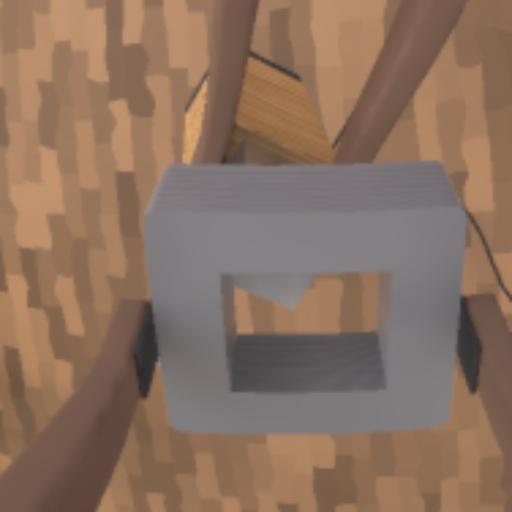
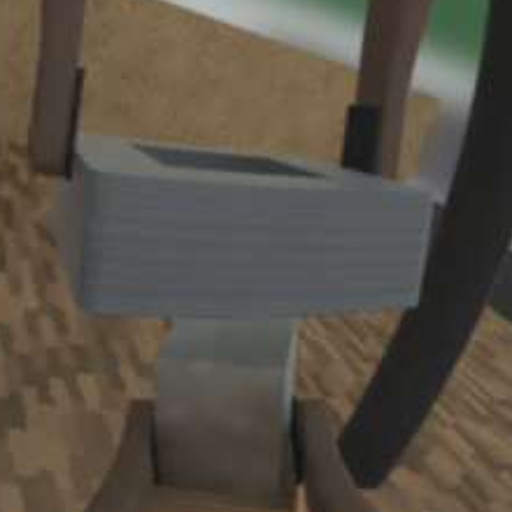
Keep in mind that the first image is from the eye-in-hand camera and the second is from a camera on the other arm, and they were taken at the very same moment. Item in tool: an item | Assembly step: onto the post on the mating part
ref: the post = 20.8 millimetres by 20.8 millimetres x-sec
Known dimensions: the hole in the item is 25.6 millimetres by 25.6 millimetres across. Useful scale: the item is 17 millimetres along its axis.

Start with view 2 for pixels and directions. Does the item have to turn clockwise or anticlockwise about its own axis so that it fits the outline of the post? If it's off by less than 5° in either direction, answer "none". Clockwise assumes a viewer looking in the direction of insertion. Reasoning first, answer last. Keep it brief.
Across its leading end, its midline runs from (59, 255) to (340, 265)
Matched to the post, that would run from (73, 236) to (361, 286)
So it's rolled about 30° anticlockwise
So: clockwise

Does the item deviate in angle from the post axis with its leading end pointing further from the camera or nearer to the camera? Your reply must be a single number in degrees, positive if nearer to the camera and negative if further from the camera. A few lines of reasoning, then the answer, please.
If it were straight, the item would be seen about 71° from end-on
It's seen about 75° from end-on
Its rear end leans 75 - 71 = 4° further from the camera, so its leading end points nearer to the camera
So: 4

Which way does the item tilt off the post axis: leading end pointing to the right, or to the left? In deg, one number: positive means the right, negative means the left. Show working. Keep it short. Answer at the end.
Leading end at (210, 265)
10 mm back along its center line: (218, 204)
If it were straight, that would be at (211, 205)
The difference has a component of 7.1 px to the right
At about 6.44 px/mm, that's 7.1 / 6.44 = 1.1 mm
Its rear end leans asin(1.1 / 10) = 6° that way, so its leading end points to the left
So: -6

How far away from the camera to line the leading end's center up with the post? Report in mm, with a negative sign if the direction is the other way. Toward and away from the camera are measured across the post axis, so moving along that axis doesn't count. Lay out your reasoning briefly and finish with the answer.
View 2: leading end at (210, 265), post at (230, 335)
View 1: leading end at (305, 280), post at (272, 254)
Let g be the gap along the axis, d the offset away from view 2's camera, and s the offset to the right in view 2
s ≈ -3.4 mm
In view 2 it looks 11.3 mm out along the axis: 0.9 g + 0.44 d + 0.01 s = 11.3
In view 1 it looks 5.8 mm out along the axis: 0.51 g + 0.77 d - 0.39 s = 5.8
Solving: g = 14.4 mm, d = -3.7 mm
So: 3.7
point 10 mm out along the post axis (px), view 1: (278, 280)
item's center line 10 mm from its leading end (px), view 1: (306, 312)
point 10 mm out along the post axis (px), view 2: (231, 282)
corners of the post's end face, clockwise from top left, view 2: (186, 307), (297, 316), (285, 368), (153, 355)
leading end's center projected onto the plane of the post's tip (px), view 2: (210, 345)
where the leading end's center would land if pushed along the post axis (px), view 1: (295, 241)

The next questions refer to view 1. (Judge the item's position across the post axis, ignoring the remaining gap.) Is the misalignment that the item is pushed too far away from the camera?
No

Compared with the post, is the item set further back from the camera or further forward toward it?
Further forward
